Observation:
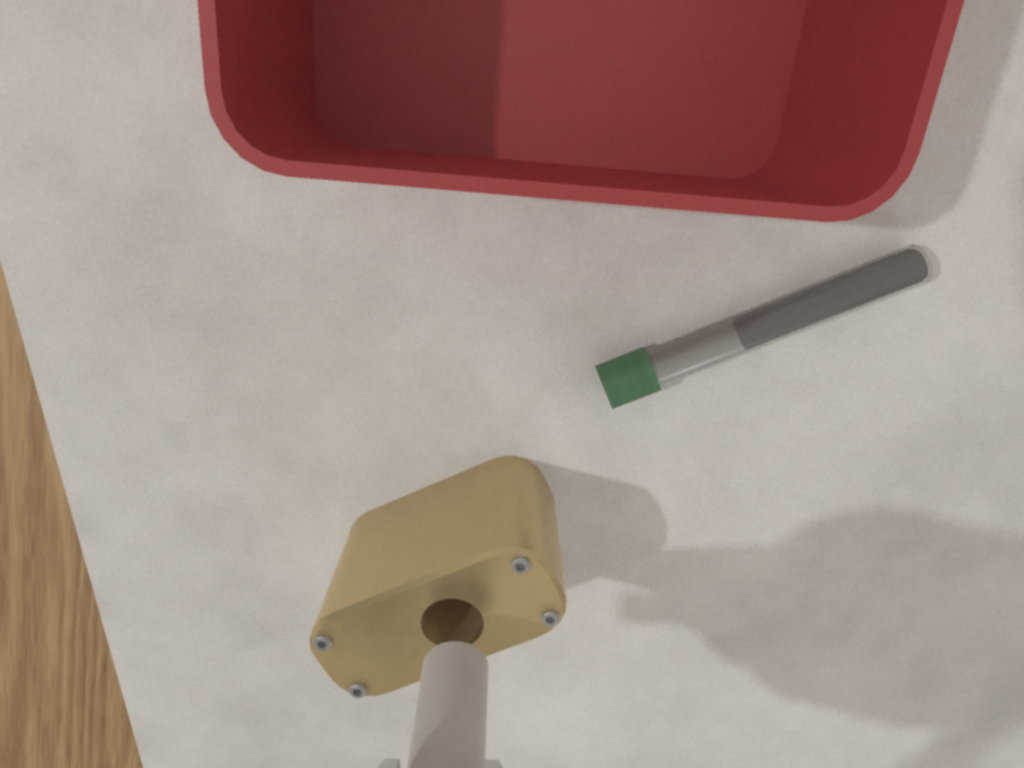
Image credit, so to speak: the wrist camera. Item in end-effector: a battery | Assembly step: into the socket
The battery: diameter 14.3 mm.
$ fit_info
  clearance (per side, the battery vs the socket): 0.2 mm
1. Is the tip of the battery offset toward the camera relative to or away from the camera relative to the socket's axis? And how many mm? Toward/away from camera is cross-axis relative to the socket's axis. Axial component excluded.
Away, 1.6 mm

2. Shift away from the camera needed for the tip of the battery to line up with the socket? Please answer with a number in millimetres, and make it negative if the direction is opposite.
-1.6

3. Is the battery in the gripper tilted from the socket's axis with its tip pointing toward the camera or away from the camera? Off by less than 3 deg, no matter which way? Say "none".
none
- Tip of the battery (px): [455, 665]
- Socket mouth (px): [452, 624]
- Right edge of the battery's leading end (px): [488, 668]
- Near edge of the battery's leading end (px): [458, 640]
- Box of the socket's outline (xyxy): [420, 598, 483, 648]
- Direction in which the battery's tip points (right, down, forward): [-0.01, -0.37, 0.93]
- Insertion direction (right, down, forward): [-0.01, -0.37, 0.93]
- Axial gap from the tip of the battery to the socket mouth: 10.8 mm
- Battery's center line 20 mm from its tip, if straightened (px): [448, 746]
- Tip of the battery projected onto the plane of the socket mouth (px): [459, 630]
